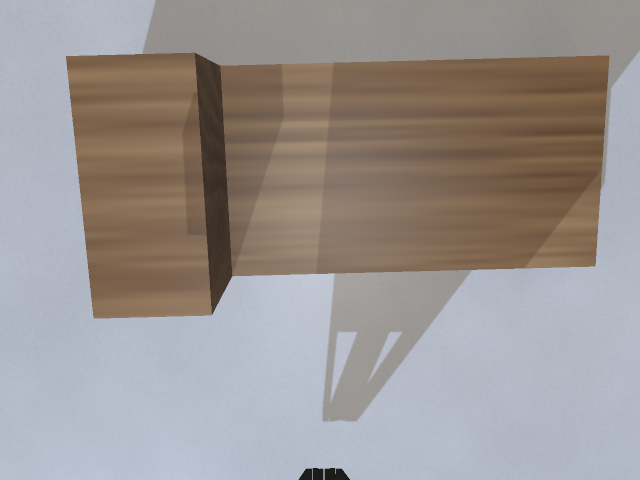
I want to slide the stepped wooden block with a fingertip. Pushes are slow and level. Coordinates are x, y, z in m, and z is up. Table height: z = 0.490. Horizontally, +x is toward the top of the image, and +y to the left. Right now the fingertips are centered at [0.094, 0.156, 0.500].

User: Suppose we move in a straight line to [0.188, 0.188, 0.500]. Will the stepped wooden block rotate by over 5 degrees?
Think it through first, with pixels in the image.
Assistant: The push goes from [323, 475] to [186, 106].
In the image, it goes mostly up.
The center of mass is at [310, 171].
The push's line passes left of the center of mass.
Pushing up, left of the center of mass, turns it clockwise.
Answer: Yes.

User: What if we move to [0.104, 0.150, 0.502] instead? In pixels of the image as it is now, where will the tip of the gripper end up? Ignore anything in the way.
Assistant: [346, 443]
